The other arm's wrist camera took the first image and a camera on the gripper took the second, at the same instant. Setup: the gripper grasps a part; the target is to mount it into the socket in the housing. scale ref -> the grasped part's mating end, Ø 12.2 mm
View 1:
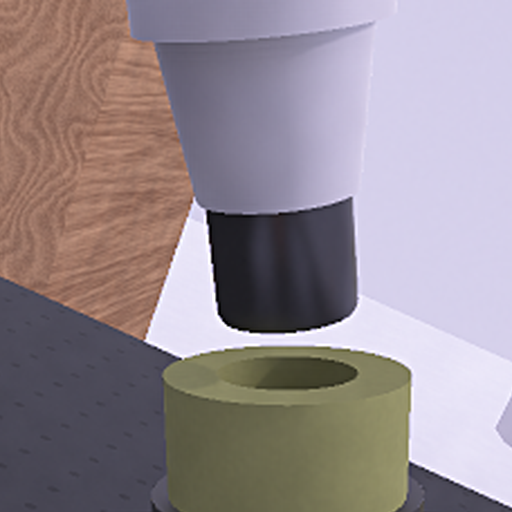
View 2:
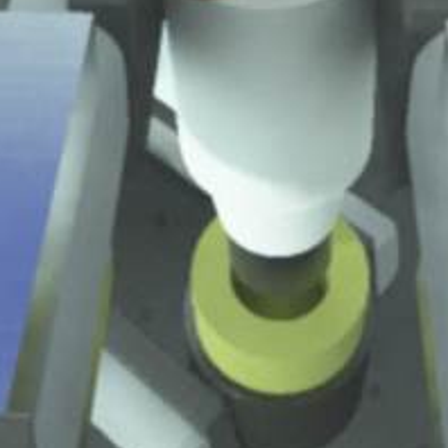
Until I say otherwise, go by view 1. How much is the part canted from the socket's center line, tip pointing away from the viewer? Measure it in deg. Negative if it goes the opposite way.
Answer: +7
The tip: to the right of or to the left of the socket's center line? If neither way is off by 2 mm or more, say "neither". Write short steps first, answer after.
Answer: Tip at (288, 311), socket at (287, 372)
Gap along the axis ≈ 5.3 mm
Pushed straight in, it lands at (288, 372)
Its miss has a component of 0.9 px to the right
Scale that way ≈ 11.4 px/mm
Offset = 0.9 / 11.4 = 0.1 mm
So: neither
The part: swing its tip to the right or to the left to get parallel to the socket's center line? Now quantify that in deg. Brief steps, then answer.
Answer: Tip at (288, 311)
20 mm back along its center line: (267, 61)
If it were straight, that would be at (288, 58)
The difference has a component of 21.2 px to the left
At about 12.74 px/mm, that's 21.2 / 12.74 = 1.7 mm
Its rear end leans asin(1.7 / 20) = 5° that way, so its tip points to the right
So: 5° left
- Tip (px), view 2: (280, 254)
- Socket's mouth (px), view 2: (280, 272)
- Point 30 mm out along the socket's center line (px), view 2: (282, 148)
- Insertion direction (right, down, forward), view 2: [0.02, 0.63, 0.78]
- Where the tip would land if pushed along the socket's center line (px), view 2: (280, 273)
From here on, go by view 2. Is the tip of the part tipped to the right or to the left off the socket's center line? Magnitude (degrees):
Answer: 2° right
